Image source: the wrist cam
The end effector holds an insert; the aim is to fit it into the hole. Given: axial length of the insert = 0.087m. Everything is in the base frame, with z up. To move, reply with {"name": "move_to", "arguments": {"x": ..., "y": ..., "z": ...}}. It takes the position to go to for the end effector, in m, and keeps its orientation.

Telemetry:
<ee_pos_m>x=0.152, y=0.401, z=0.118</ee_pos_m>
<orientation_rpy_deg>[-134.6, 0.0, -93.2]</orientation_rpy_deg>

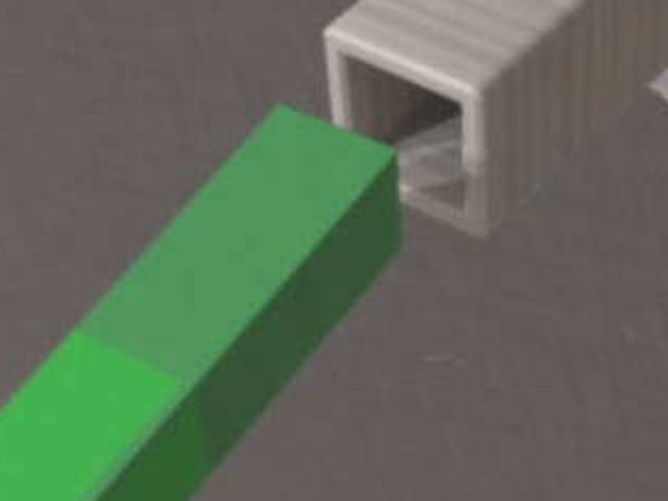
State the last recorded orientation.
[-134.6, 0.0, -93.2]
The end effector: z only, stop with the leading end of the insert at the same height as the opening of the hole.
{"name": "move_to", "arguments": {"x": 0.152, "y": 0.401, "z": 0.113}}
